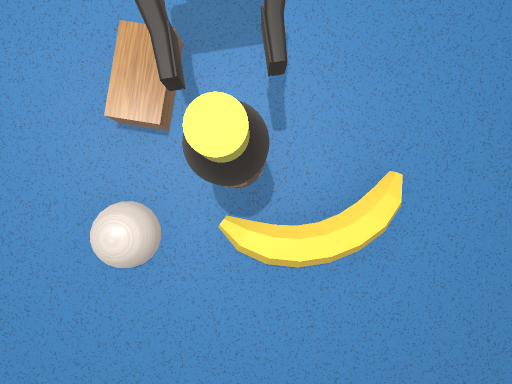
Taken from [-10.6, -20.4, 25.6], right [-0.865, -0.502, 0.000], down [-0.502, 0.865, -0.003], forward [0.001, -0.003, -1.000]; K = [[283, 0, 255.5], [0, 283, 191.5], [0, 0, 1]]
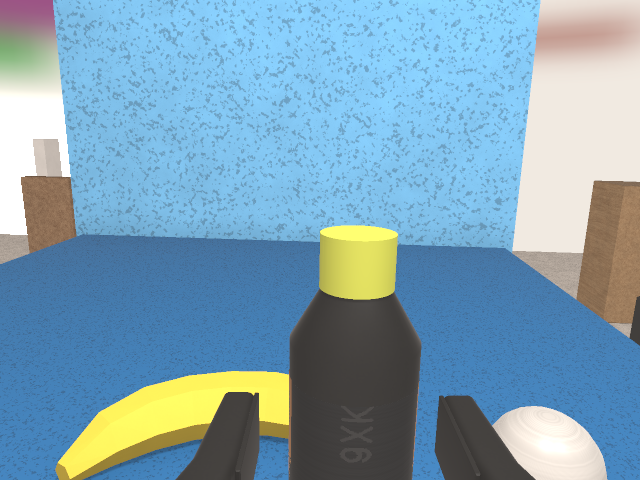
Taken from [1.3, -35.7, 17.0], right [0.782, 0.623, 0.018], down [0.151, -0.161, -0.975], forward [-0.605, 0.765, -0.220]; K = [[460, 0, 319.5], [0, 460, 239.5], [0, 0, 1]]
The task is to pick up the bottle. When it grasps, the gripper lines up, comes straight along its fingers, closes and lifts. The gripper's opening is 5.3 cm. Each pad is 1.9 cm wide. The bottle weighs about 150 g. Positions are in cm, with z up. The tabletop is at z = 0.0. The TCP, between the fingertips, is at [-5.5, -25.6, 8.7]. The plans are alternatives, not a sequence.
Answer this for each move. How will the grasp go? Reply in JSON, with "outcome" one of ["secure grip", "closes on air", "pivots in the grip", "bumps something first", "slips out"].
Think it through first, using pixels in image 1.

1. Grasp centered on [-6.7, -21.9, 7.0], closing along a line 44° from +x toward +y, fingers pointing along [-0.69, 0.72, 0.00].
Open fingertips: [176, 153] and [254, 134]
Their height above the table: 7.0 cm
Way in: a finger hits the bottle at [251, 114].
Answer: {"outcome": "bumps something first"}

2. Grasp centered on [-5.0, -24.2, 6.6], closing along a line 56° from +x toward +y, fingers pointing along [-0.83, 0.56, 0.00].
Open fingertips: [176, 118] and [247, 84]
Their height above the table: 6.6 cm
Way in: clear.
Between the pads: nothing. They close 1.0 cm short of it.
Answer: {"outcome": "closes on air"}
